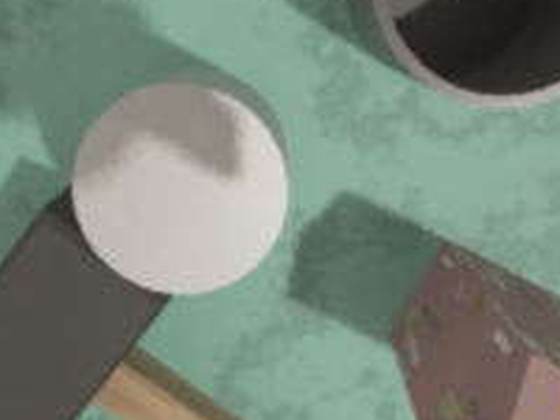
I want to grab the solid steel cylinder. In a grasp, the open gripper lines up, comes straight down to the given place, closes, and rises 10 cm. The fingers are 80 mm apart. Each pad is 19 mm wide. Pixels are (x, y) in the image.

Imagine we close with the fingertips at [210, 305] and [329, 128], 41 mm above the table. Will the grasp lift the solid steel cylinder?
No
